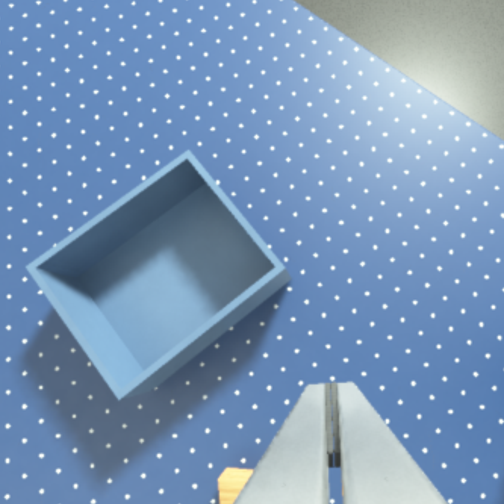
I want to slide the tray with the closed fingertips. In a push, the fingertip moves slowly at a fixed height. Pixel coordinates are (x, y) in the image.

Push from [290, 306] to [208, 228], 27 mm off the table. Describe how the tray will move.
It slides, and turns counterclockwise by about 30° (seen from above).
